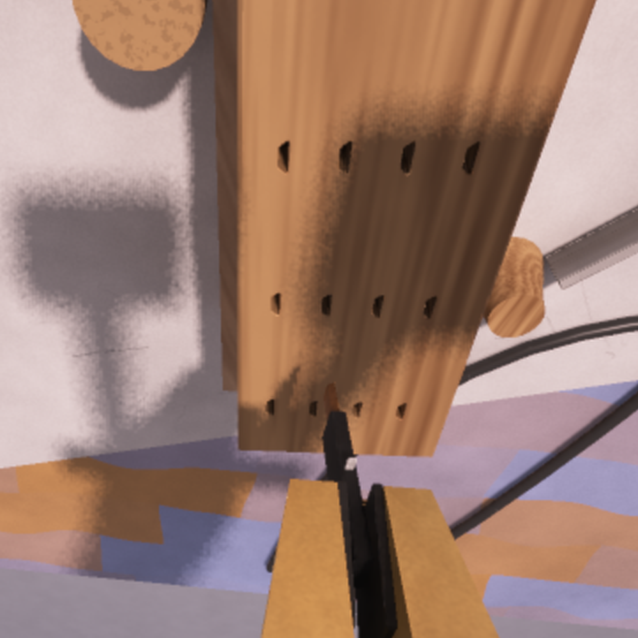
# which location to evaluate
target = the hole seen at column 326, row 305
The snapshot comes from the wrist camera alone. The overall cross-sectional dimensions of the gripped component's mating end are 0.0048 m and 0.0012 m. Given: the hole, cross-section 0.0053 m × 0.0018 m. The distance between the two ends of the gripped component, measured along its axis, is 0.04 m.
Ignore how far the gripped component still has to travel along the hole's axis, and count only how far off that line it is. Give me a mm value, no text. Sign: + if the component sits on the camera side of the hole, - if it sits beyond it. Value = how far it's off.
-4

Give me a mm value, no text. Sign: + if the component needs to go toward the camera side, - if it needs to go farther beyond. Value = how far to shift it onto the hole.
4

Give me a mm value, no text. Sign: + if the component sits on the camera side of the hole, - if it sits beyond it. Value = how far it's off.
-4

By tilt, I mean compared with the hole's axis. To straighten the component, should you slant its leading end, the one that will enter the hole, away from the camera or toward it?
toward

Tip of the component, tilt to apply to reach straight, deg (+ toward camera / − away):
5°

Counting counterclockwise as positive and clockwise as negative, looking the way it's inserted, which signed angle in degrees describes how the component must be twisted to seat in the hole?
8°

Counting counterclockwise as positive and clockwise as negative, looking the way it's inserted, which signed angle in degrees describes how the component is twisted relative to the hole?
-8°

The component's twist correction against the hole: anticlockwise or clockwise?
The twist correction is anticlockwise.

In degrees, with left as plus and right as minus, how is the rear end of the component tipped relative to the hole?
-4°

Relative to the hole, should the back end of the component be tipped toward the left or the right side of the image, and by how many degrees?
Toward the left side, 4 degrees

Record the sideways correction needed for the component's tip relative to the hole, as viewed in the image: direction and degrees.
Right, 4°
